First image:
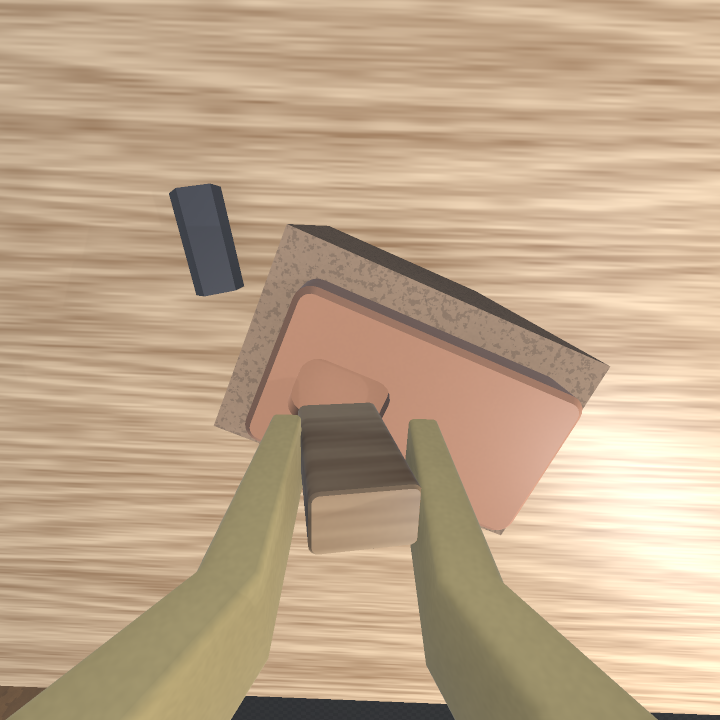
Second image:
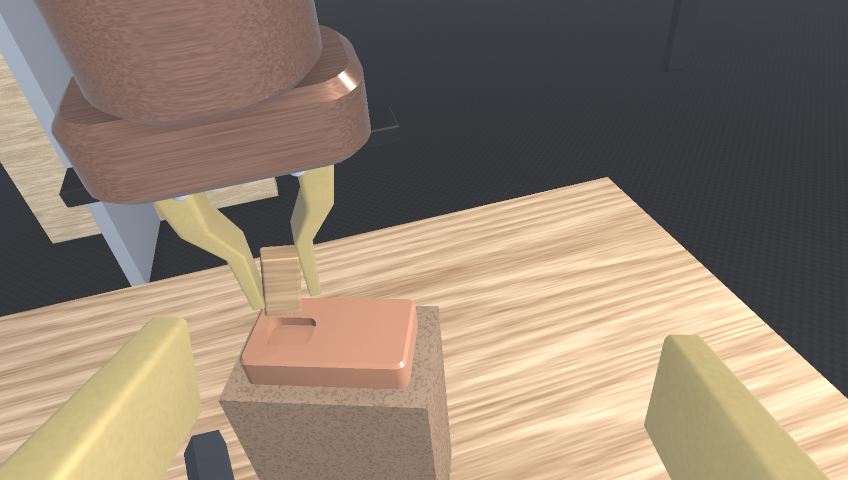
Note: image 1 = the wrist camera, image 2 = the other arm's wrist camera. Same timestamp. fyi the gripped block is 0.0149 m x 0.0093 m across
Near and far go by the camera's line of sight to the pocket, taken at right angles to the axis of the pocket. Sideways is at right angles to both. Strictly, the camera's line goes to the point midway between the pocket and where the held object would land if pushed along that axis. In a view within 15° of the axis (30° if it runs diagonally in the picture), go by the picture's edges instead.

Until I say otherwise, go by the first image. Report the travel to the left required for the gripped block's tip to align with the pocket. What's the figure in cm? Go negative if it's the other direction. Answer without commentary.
0.0
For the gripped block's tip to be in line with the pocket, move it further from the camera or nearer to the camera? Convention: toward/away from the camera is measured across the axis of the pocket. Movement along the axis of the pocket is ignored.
Further
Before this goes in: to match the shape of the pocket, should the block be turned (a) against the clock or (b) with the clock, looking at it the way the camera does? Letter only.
b
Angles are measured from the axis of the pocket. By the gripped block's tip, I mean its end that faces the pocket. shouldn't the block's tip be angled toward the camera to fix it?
yes
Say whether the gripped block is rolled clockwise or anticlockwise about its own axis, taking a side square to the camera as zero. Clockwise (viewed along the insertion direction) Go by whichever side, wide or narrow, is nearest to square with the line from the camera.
Clockwise
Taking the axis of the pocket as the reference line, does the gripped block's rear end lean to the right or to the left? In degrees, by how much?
10.8 degrees right
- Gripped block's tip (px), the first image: x=336, y=425
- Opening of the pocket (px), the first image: x=338, y=401
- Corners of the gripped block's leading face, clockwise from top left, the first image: x=297, y=404, x=375, y=401, x=373, y=445, x=298, y=449
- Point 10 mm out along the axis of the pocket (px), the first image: x=335, y=421
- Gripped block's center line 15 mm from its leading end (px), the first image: x=349, y=466
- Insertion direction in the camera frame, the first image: [0.02, -0.29, 0.96]
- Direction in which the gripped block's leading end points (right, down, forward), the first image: [-0.17, -0.27, 0.95]
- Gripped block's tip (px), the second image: x=283, y=307
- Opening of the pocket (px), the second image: x=289, y=331
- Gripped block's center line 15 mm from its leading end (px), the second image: x=281, y=279
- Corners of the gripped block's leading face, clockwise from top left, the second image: x=263, y=302, x=300, y=298, x=302, y=313, x=264, y=317
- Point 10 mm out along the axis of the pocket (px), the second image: x=284, y=314
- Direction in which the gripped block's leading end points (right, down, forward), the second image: [-0.10, 0.83, 0.55]
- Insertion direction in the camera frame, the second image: [0.08, 0.78, 0.62]
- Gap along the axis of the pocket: 1.3 cm
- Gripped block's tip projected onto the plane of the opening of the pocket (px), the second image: x=290, y=329
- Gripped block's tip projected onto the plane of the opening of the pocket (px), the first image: x=340, y=398
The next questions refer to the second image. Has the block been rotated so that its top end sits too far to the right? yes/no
yes
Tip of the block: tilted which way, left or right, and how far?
11.1° to the left
